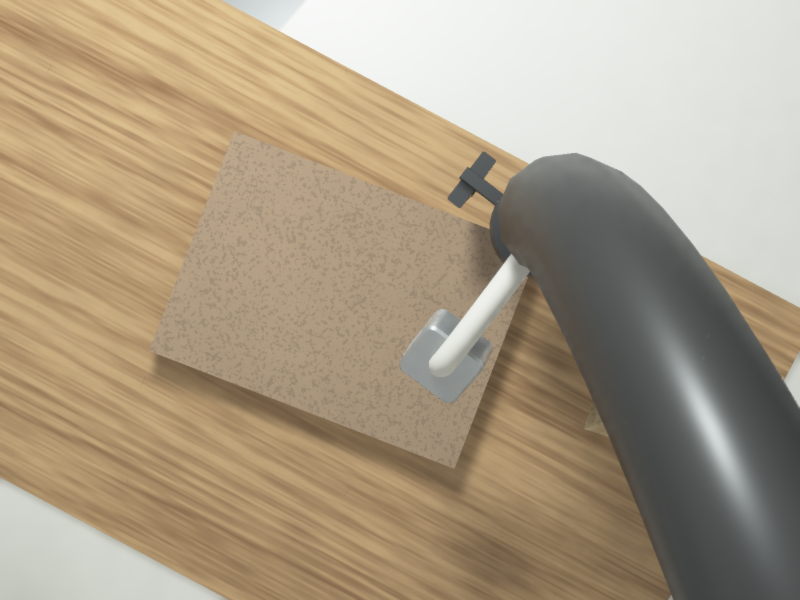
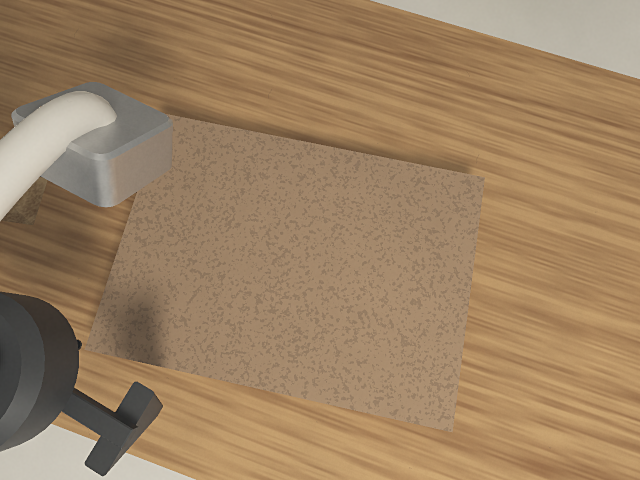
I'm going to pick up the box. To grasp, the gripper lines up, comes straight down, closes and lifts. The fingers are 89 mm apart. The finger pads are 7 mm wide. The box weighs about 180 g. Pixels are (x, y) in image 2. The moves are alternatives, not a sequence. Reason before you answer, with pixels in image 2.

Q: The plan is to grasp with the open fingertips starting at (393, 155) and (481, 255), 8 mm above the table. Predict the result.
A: Way in: clear.
The fingers overlap it by 13 mm from their tips.
They meet a corner or a slope.
That's too steep for friction to hold.
Answer: It slips out as the fingers close.

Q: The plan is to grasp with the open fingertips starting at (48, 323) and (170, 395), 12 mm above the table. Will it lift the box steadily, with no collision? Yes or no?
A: Way in: clear.
The fingers overlap it by 9 mm from their tips.
They meet a corner or a slope.
That's too steep for friction to hold.
Answer: No
